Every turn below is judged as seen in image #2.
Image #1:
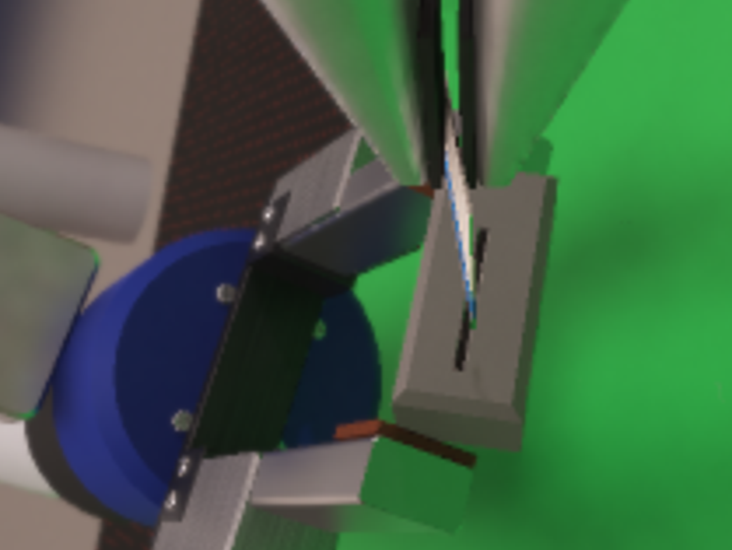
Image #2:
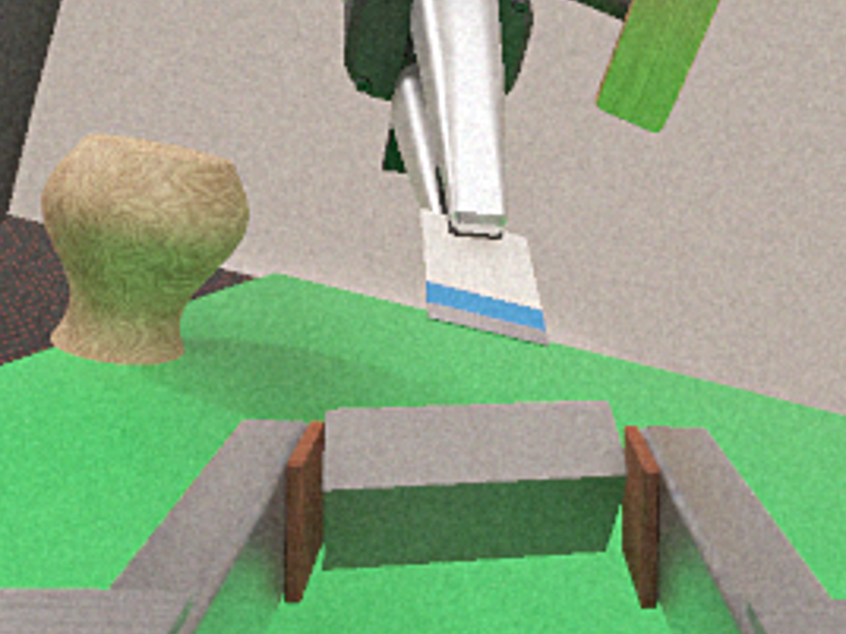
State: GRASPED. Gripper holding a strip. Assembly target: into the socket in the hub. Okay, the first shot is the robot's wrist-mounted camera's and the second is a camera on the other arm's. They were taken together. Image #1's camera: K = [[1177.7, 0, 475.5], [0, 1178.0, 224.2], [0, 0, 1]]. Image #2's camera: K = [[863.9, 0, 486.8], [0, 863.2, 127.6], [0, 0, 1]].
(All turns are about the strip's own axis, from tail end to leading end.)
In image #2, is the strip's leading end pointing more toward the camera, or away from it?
Toward

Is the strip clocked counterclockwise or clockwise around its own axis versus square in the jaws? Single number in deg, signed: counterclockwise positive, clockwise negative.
-11

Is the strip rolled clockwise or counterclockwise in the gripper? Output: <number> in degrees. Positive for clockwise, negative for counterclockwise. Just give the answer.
11
